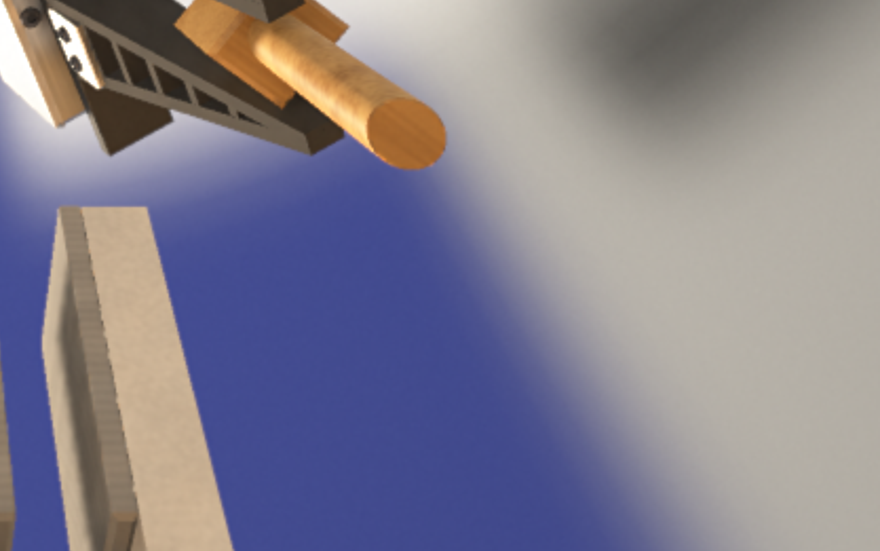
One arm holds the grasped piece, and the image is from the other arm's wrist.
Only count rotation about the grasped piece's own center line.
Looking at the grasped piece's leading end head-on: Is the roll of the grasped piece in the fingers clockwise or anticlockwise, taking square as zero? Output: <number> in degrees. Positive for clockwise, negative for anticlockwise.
-30
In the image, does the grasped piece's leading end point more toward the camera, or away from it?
toward
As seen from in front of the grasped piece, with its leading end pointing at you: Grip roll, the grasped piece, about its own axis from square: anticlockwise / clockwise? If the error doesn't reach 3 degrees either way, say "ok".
anticlockwise
